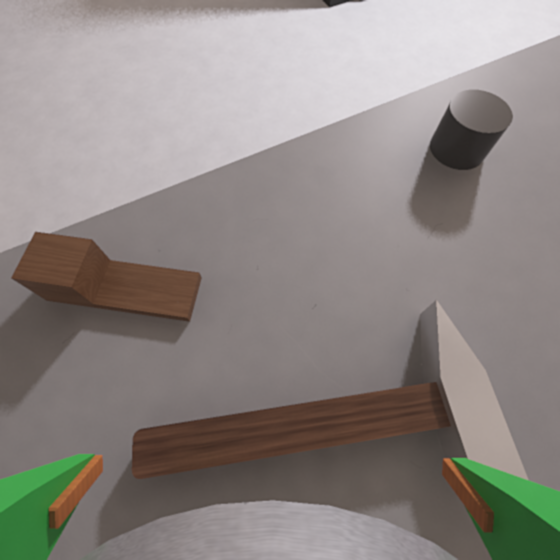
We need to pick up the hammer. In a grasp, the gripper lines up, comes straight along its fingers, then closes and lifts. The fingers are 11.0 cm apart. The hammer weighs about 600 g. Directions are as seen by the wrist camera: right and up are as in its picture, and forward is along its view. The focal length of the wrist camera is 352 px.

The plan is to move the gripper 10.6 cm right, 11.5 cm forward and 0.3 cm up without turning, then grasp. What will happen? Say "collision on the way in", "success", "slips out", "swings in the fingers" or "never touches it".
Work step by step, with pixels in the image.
Open fingertips: (354, 366) and (522, 368)
Their height above the table: 1.1 cm
Way in: clear.
The fingers overlap it by 2.2 cm from their tips.
Width at the pads: 4.4 cm
Once gripped, the pads press on it about 10° from head-on.
Weight: about 600 g
Center of mass: (446, 409)
The pads can hold that.
Answer: success

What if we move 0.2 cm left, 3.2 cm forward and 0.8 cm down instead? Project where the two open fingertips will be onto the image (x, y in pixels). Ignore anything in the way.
(137, 441) and (402, 444)

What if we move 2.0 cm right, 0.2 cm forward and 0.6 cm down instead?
(167, 478) and (499, 482)

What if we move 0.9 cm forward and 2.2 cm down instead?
(116, 510) and (430, 513)
